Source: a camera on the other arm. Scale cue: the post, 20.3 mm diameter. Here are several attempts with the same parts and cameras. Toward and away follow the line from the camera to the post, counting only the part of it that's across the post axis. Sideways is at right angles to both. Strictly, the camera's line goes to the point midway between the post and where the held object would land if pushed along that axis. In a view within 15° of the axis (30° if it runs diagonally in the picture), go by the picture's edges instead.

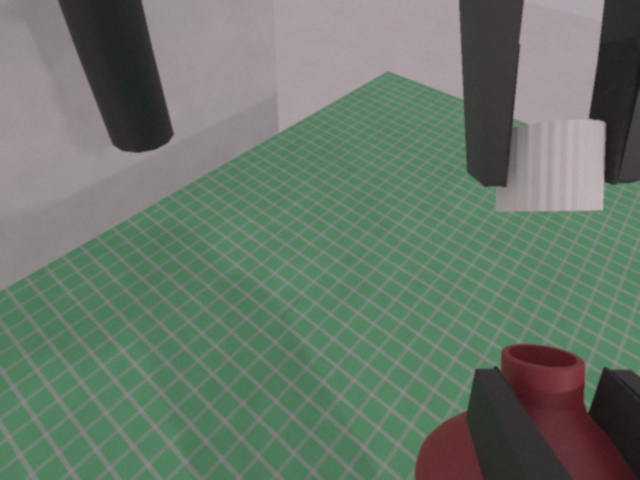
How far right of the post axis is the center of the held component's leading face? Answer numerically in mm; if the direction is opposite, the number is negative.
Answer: 0.1

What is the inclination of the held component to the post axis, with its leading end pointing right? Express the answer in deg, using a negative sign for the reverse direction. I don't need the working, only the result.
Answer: 0.4

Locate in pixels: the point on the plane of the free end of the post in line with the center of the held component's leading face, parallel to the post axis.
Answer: (541, 355)

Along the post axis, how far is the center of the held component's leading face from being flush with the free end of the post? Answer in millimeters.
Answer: 39.5 mm

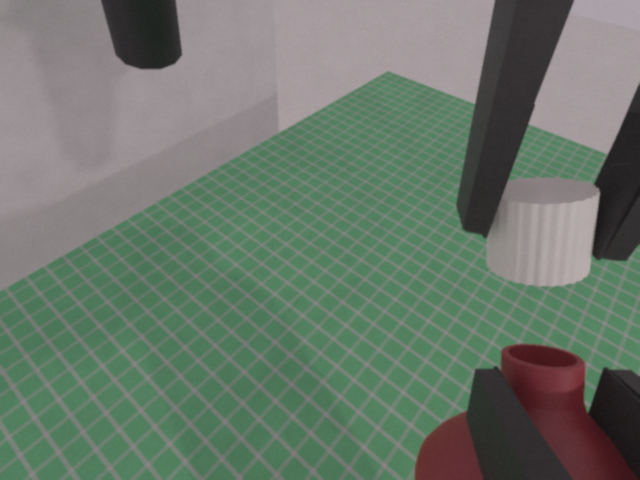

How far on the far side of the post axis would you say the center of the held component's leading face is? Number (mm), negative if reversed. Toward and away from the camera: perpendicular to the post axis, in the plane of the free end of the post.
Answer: 0.2

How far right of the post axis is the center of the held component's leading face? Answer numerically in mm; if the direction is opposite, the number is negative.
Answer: -2.2

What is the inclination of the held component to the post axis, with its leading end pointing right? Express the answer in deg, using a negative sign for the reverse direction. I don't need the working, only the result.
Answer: -2.3

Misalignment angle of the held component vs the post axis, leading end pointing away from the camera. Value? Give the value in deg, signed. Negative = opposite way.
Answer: 18.0

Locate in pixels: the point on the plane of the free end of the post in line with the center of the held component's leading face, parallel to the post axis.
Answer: (532, 353)

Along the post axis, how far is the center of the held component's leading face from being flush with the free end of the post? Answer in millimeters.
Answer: 24.8 mm

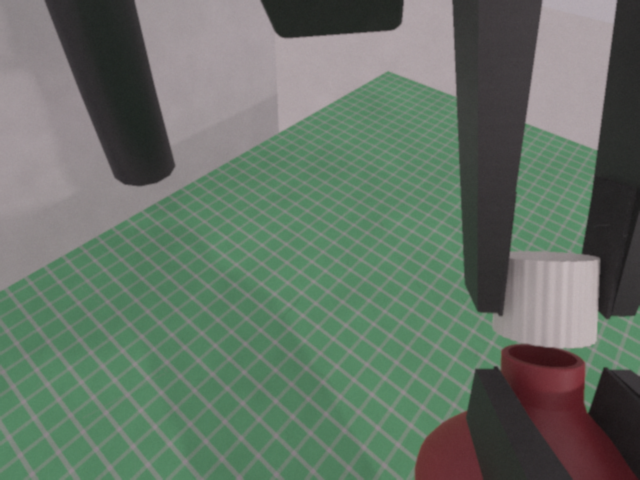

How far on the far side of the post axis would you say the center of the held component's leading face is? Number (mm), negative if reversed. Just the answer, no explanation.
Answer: 0.0

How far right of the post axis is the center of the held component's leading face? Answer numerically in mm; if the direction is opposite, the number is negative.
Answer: -0.1

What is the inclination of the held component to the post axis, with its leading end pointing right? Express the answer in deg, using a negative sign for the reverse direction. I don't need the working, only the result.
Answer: 0.0

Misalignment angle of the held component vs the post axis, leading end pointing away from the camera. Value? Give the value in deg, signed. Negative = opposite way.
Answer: 0.0

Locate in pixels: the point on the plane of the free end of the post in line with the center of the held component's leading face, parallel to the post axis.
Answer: (540, 355)

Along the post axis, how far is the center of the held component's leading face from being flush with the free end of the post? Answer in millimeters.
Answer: 6.3 mm
